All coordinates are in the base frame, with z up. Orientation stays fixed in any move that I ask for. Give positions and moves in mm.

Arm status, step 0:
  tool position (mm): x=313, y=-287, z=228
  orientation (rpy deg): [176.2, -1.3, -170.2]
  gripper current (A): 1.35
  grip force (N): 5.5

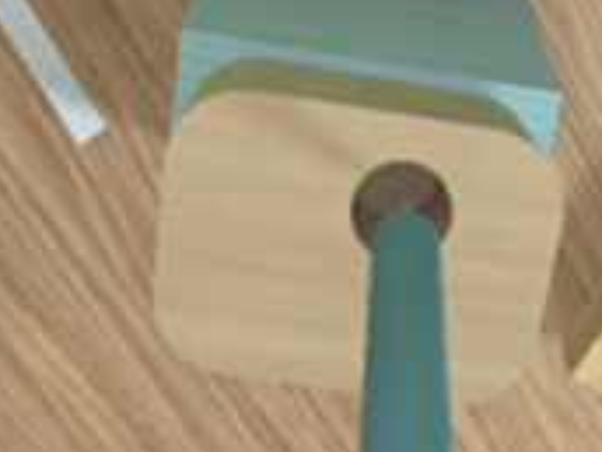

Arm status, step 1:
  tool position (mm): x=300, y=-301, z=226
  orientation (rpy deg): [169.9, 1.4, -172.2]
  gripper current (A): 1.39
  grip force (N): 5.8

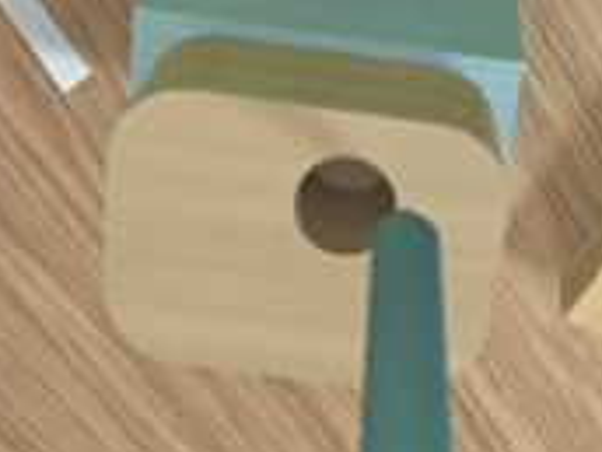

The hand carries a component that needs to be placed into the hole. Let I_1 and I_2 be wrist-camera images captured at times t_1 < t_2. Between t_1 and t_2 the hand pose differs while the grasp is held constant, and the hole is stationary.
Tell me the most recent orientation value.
[169.9, 1.4, -172.2]

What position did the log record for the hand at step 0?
x=313, y=-287, z=228
